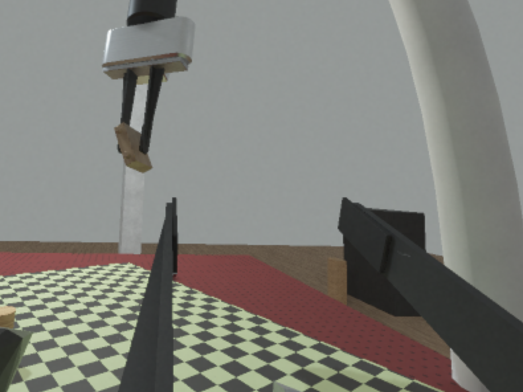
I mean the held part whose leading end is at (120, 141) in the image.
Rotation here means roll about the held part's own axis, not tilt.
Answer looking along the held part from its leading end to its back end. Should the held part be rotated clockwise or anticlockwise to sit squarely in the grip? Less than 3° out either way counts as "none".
clockwise

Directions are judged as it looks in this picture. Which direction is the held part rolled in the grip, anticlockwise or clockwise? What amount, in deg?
28° anticlockwise

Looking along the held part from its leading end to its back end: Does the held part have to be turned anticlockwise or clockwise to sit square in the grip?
clockwise
